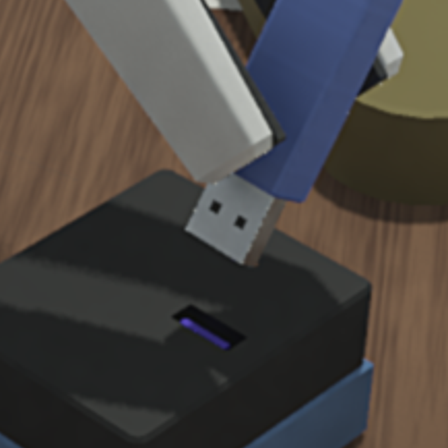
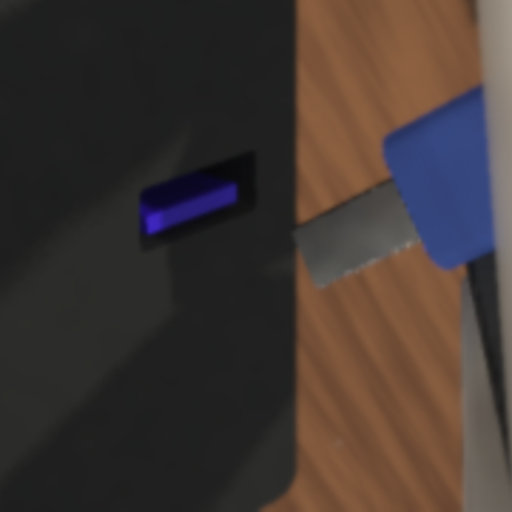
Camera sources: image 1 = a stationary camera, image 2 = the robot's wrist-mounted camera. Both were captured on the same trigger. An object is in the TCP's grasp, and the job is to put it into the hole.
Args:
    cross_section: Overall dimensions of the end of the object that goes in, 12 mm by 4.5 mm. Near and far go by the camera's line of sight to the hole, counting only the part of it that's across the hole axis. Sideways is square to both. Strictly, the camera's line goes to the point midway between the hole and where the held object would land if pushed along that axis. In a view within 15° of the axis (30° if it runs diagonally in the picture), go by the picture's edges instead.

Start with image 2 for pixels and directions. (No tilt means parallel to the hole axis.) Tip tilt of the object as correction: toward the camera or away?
As correction, the tip should be tilted 15° toward the camera.
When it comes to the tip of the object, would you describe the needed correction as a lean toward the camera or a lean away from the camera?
Toward
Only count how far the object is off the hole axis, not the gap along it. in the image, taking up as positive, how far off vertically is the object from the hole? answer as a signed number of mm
+1.1 mm
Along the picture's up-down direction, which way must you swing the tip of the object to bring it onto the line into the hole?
Upward
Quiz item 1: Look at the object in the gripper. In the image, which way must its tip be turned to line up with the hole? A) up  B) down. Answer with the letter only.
A
